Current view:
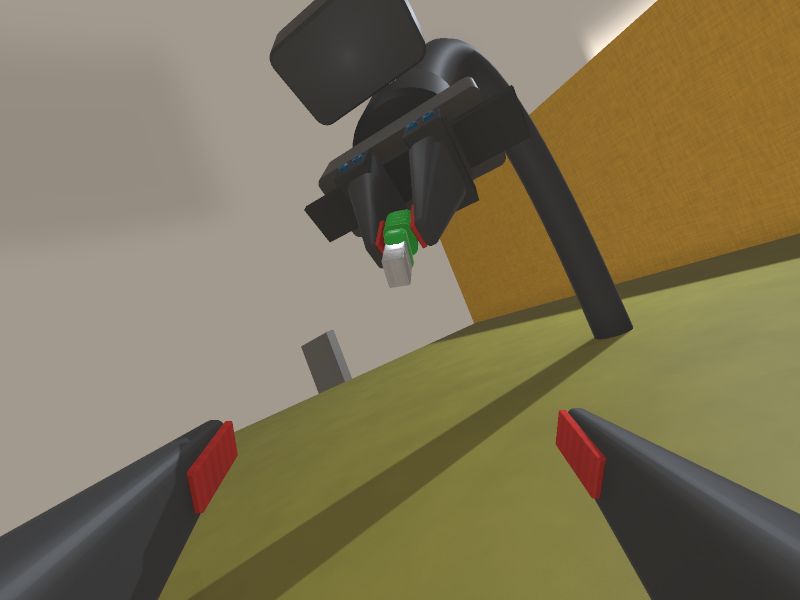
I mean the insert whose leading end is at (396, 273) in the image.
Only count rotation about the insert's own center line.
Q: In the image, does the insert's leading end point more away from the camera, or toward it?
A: Toward
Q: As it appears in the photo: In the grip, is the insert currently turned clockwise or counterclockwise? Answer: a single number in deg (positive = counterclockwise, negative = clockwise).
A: -17
